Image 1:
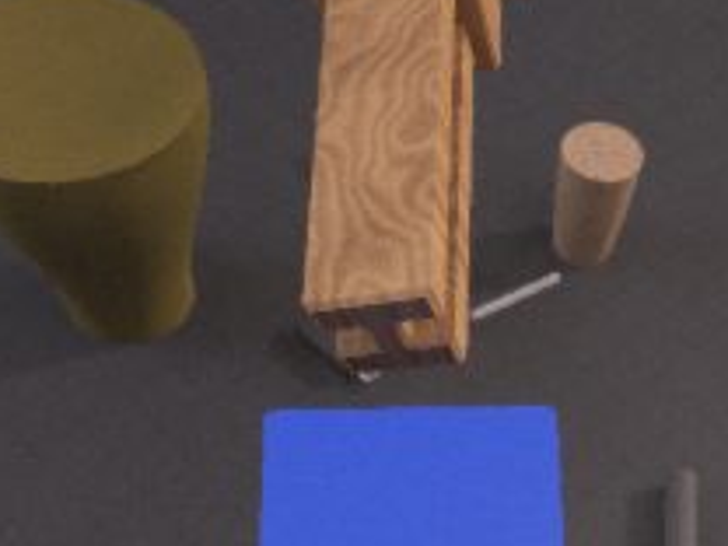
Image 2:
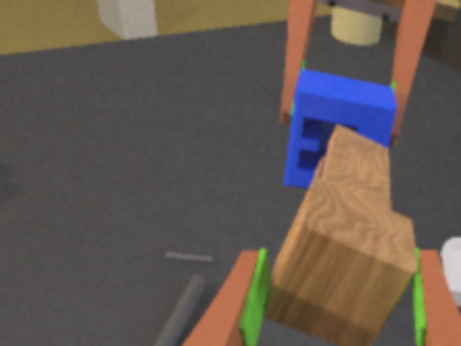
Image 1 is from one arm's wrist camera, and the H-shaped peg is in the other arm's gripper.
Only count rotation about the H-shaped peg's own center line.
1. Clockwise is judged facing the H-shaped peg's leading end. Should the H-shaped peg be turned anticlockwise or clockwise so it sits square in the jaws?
Clockwise
